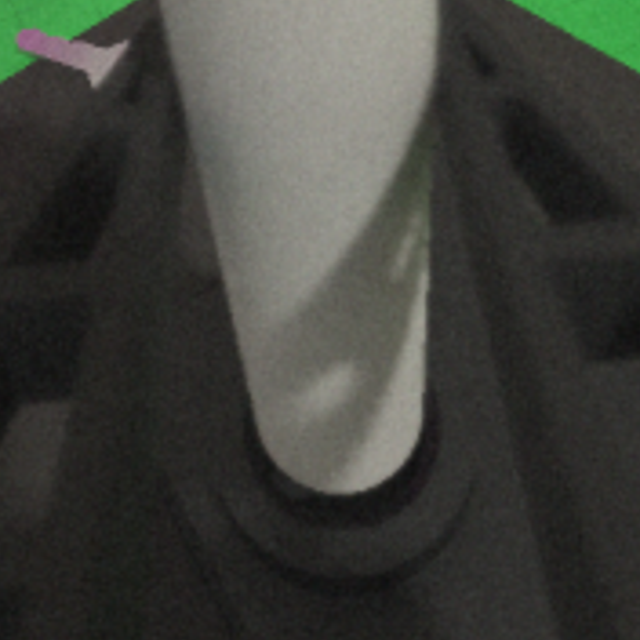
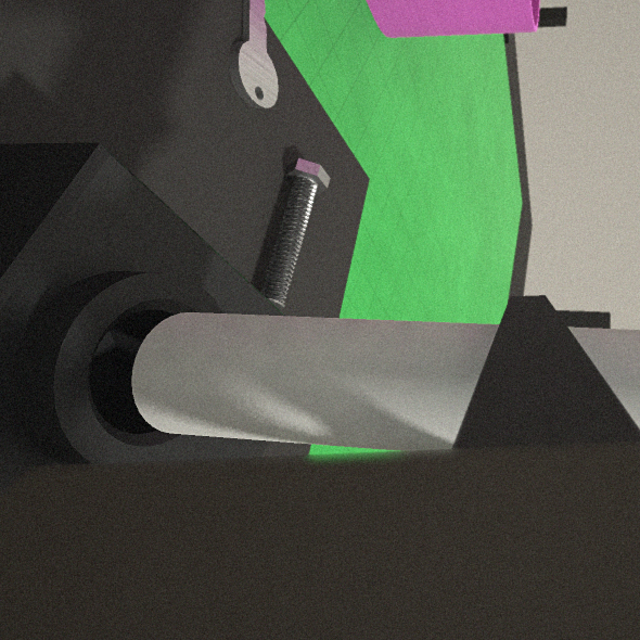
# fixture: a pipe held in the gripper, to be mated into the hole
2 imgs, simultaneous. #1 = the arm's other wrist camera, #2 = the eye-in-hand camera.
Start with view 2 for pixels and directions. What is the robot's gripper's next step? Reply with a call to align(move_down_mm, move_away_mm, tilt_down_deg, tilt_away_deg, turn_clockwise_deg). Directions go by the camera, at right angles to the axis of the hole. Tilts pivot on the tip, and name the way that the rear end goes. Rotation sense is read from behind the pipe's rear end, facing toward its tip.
align(0.2, 0.1, 0, 0, 0)
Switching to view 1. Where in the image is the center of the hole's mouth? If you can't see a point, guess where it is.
(341, 419)
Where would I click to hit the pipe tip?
(338, 401)
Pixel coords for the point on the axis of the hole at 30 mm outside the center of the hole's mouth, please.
(330, 300)
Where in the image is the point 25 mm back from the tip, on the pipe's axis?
(328, 299)
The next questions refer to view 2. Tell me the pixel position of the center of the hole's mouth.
(162, 371)
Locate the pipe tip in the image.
(188, 372)
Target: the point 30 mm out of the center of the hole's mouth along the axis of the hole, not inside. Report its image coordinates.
(318, 380)
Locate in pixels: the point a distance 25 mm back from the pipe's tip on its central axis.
(319, 379)
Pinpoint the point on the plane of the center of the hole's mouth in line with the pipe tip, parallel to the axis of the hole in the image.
(162, 370)
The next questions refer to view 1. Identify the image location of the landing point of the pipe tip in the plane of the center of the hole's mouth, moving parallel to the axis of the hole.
(339, 419)
